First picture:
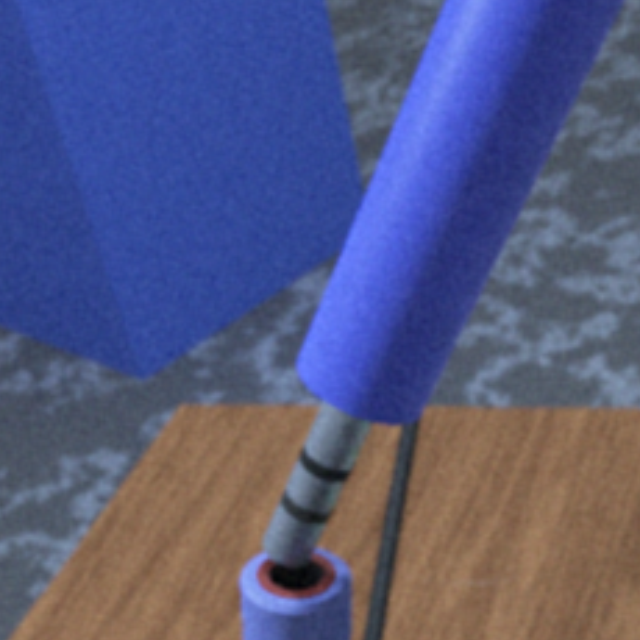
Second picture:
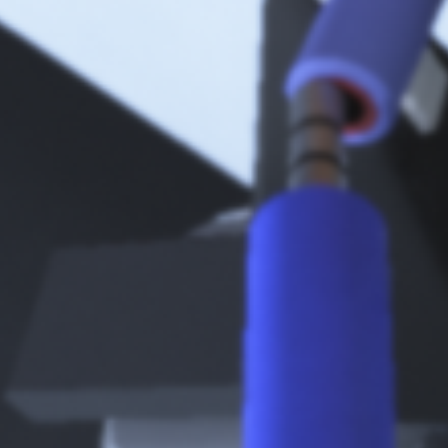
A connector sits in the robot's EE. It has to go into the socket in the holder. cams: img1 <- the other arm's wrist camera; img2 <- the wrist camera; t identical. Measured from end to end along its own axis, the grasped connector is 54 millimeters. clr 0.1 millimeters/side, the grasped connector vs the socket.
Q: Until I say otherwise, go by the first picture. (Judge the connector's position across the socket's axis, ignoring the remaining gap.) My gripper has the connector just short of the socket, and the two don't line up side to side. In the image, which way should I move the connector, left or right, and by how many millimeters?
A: Right, 0.8 mm

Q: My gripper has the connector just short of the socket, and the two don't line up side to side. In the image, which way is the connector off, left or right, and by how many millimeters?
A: Left, 0.8 mm

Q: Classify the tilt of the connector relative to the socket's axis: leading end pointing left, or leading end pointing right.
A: Left

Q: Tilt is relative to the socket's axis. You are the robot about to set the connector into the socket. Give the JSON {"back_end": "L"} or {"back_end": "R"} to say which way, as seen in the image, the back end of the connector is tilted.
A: {"back_end": "R"}

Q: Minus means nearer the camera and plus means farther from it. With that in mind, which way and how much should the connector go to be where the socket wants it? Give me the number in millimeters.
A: -1.4 mm

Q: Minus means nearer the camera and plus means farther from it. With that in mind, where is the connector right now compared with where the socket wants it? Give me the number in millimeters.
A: +1.4 mm

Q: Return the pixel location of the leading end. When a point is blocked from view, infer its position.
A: [283, 555]

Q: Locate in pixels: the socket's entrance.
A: [296, 574]

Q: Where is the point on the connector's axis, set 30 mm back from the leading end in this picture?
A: [470, 143]

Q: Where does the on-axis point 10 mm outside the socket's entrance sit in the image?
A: [294, 448]

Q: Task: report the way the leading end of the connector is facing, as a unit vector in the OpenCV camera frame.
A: [-0.32, 0.74, 0.59]

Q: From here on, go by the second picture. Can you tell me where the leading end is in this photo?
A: [317, 96]

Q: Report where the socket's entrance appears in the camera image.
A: [339, 105]

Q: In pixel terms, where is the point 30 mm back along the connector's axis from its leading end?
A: [319, 430]

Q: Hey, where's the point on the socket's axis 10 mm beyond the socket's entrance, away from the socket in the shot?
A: [289, 216]

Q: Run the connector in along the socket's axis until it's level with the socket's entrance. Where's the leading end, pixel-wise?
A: [319, 90]

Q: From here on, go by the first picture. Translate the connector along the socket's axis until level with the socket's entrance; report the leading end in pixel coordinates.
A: [284, 562]
